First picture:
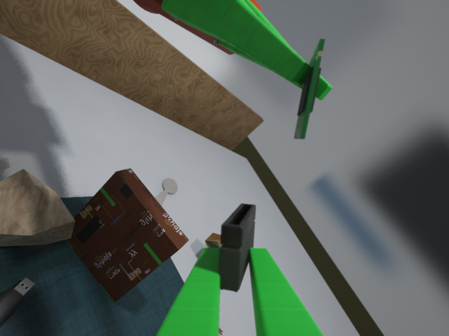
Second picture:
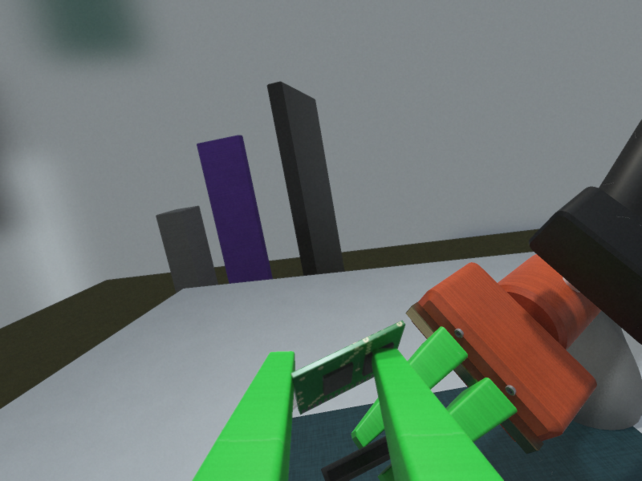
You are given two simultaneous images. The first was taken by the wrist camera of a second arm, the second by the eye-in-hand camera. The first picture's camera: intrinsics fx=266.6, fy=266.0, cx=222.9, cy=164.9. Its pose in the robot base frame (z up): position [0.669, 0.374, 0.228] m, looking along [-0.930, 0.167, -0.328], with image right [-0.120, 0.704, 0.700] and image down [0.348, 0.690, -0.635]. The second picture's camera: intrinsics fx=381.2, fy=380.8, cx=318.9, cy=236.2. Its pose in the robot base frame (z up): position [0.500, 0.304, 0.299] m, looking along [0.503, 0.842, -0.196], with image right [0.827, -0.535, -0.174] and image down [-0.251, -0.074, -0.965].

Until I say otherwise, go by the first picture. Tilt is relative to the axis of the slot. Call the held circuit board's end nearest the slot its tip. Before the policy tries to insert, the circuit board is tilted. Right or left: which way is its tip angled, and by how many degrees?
Left, 7 degrees
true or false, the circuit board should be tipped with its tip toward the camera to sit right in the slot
true
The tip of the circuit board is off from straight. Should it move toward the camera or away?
toward
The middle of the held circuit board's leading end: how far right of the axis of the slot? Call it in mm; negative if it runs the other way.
+21.2
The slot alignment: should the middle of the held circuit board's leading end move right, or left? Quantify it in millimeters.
Left, 21.2 mm
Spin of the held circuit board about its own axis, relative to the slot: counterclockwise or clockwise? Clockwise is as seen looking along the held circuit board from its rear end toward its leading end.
Counterclockwise
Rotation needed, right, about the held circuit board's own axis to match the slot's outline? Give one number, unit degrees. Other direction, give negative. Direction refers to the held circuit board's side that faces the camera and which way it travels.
-2
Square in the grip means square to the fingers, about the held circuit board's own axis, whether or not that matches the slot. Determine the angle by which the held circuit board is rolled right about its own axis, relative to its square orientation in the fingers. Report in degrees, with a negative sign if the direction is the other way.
+24
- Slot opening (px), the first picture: (241, 212)
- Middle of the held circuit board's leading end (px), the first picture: (298, 138)
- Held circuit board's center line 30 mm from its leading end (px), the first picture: (313, 63)
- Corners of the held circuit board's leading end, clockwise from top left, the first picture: (293, 138), (300, 138), (304, 139), (297, 139)
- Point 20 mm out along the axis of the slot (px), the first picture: (244, 165)
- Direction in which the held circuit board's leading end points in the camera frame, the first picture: [-0.16, 0.98, 0.13]
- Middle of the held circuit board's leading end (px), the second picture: (346, 388)
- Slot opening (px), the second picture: (373, 454)
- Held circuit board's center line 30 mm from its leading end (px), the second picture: (349, 352)
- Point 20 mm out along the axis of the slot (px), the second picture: (379, 451)
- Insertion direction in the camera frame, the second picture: [0.02, 0.54, 0.84]
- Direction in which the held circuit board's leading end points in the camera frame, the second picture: [0.02, 0.65, 0.76]
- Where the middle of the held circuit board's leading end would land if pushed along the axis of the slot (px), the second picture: (343, 404)
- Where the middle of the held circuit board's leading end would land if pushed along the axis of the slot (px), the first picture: (292, 216)
